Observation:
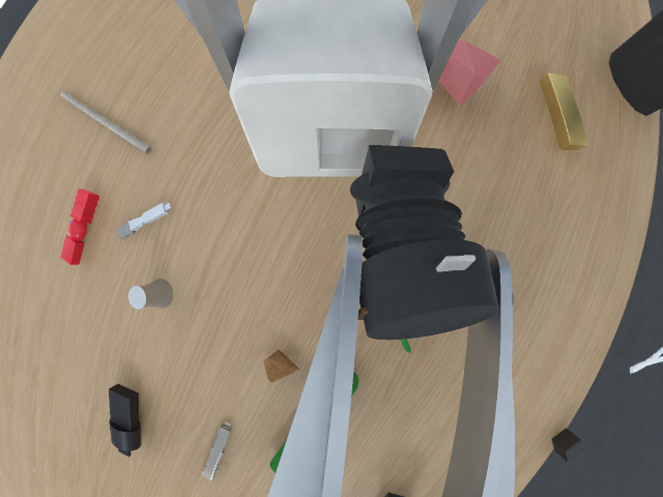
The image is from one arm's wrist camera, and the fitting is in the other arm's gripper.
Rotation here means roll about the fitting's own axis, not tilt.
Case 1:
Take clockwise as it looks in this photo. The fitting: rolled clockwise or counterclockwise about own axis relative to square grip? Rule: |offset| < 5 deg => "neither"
neither
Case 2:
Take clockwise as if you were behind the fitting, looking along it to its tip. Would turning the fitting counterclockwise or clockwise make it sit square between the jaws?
Counterclockwise
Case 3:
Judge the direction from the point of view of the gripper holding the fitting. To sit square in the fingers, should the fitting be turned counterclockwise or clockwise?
Counterclockwise
